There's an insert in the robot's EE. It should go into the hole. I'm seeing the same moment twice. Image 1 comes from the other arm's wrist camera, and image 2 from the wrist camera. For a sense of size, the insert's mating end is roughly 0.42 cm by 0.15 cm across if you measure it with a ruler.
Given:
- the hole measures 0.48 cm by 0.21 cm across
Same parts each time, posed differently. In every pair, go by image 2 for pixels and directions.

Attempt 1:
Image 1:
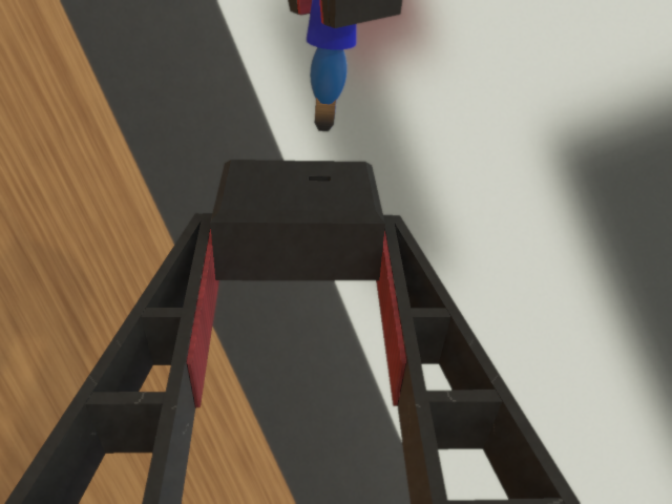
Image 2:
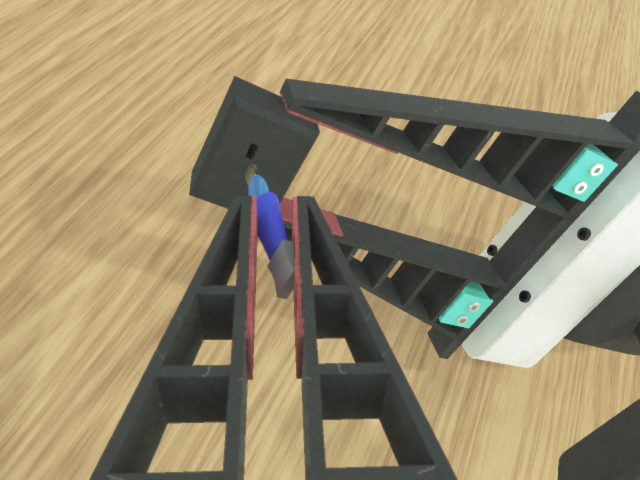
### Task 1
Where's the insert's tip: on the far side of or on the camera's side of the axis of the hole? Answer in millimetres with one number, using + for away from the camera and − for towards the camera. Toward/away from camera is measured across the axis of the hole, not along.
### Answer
-1.1
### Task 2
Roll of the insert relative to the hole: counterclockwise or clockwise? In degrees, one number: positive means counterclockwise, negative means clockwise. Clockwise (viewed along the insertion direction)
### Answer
-2
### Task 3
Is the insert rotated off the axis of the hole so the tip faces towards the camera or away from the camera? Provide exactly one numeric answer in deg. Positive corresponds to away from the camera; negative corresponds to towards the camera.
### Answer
-2
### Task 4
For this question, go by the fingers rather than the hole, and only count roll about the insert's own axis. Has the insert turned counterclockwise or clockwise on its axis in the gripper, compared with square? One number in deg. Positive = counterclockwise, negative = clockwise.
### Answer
-27
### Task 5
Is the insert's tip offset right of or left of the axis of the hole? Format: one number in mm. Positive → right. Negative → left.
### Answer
-0.9
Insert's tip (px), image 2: (248, 166)
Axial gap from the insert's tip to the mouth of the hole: 10.5 mm

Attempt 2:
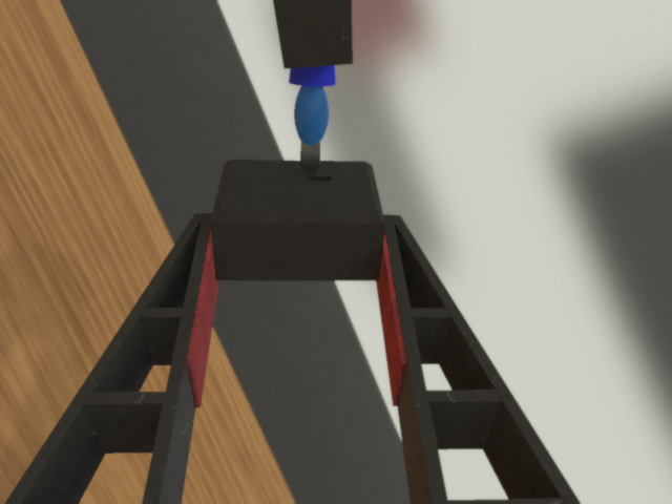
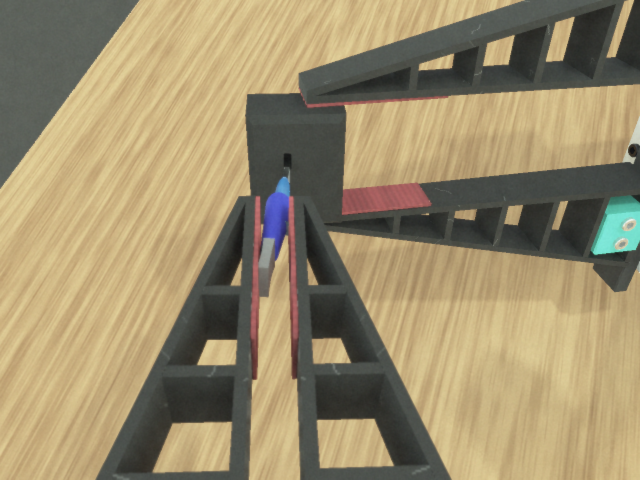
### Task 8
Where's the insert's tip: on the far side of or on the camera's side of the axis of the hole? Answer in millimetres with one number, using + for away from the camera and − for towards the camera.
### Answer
2.1
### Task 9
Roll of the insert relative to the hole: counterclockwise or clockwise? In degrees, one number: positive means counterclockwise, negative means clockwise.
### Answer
-2
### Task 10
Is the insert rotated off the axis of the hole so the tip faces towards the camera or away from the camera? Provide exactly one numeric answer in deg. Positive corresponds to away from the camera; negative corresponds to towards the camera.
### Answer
1
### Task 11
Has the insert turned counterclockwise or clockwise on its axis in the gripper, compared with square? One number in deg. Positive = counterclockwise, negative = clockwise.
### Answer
0
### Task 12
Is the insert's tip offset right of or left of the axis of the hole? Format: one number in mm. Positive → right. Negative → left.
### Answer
0.0
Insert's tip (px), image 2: (287, 170)
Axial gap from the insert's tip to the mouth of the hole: 1.1 mm

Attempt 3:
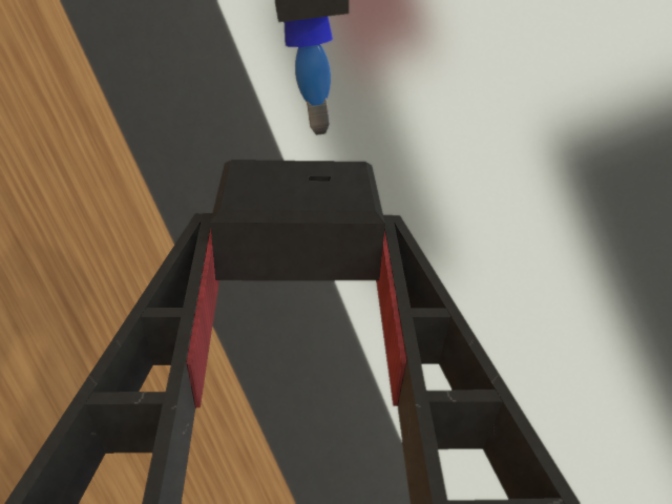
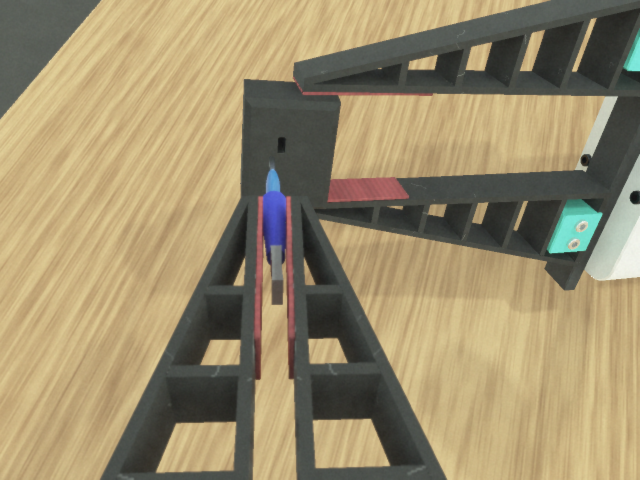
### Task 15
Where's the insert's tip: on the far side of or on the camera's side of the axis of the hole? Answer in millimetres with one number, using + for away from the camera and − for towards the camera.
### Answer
-0.8
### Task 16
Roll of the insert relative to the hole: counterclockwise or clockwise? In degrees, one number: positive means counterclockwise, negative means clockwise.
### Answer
4
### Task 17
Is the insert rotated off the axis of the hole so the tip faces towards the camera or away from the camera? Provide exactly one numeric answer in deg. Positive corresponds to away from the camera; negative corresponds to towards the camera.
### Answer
-8
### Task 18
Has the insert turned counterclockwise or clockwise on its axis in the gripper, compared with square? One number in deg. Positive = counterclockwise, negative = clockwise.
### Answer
0
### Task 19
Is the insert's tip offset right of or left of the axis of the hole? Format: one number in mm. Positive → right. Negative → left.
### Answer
-3.2
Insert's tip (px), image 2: (271, 159)
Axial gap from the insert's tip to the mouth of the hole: 8.8 mm

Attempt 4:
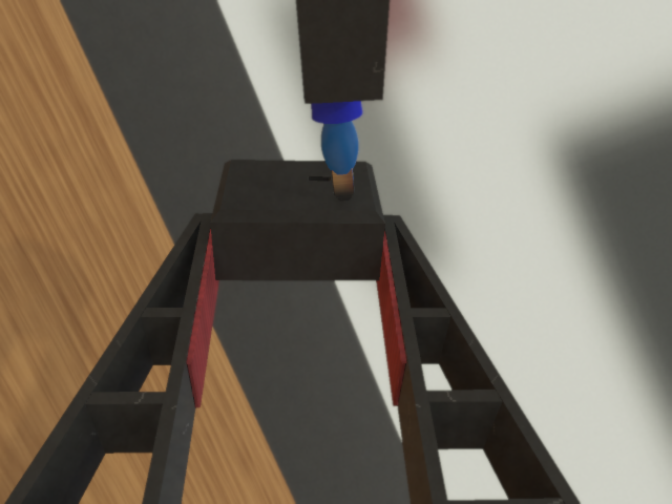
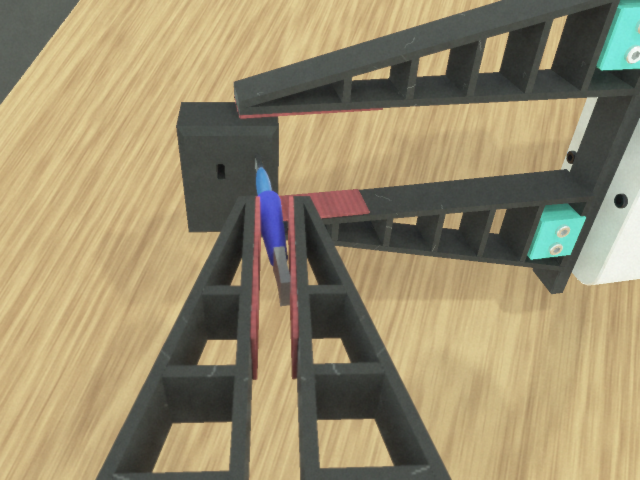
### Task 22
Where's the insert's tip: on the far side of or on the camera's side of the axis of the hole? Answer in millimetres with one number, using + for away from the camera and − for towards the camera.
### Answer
-5.4
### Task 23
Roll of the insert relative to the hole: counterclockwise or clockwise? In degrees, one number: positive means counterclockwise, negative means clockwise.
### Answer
0
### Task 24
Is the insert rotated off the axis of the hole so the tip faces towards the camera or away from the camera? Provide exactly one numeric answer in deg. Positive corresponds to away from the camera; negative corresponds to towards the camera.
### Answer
-7
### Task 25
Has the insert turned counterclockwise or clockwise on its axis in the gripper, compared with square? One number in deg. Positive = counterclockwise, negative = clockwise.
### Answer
-1
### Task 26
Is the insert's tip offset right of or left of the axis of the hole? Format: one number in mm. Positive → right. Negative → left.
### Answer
9.5
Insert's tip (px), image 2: (257, 156)
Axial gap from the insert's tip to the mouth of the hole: 0.3 mm

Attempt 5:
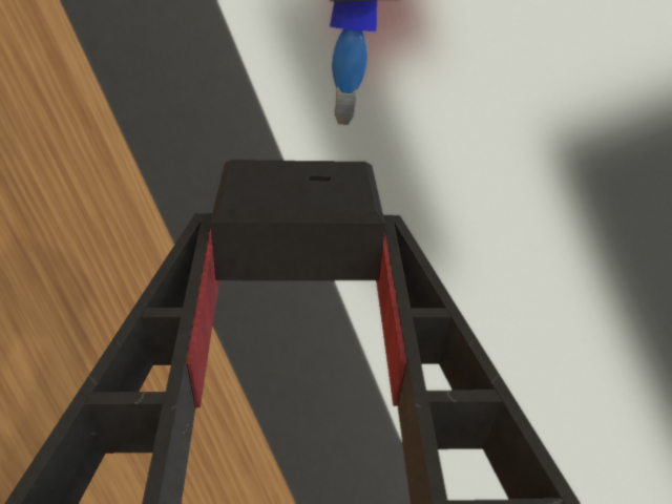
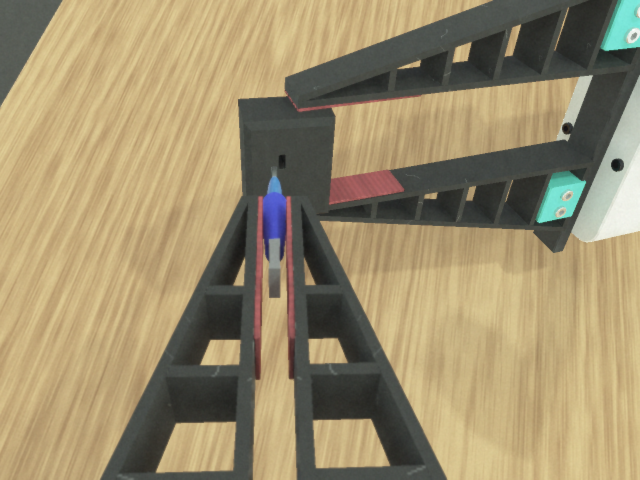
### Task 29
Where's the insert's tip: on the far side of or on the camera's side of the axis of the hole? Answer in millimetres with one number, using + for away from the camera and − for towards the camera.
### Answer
-5.6
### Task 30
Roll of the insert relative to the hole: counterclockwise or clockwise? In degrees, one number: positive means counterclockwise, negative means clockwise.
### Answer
0
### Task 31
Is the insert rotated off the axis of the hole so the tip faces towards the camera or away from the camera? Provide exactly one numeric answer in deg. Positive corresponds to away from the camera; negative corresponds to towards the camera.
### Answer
6
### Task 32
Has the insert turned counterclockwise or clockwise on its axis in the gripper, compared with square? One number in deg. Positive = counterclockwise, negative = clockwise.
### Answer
0
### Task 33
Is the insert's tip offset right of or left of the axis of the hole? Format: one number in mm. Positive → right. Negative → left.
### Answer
-2.6
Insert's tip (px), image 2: (274, 169)
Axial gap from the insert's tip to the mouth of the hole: 10.9 mm

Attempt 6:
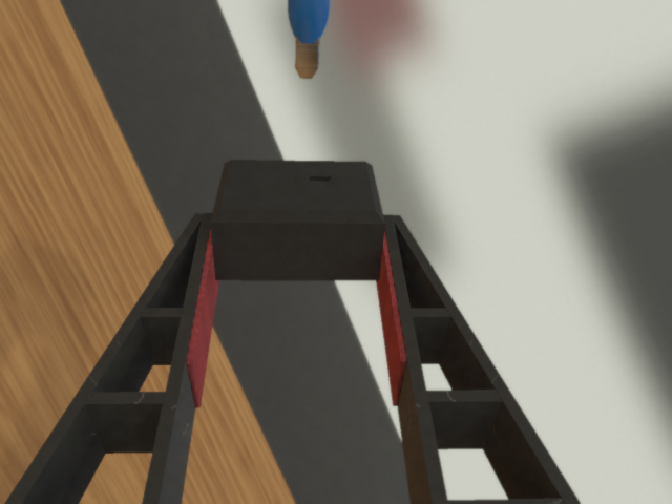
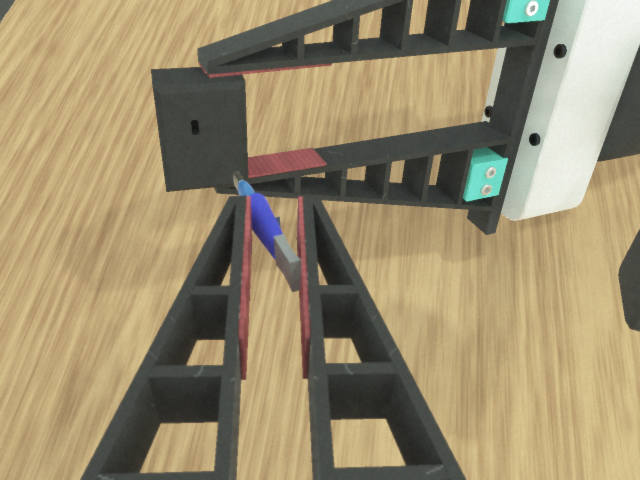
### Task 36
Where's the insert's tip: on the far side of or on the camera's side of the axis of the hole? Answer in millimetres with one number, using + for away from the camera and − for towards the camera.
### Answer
4.5
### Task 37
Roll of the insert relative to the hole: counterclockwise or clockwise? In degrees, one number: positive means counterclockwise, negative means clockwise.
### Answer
4
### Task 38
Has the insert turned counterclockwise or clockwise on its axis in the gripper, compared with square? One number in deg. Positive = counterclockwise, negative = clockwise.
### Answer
4
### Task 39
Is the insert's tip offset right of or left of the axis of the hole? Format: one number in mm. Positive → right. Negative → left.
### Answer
7.1
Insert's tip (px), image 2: (234, 174)
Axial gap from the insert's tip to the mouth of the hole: 24.5 mm
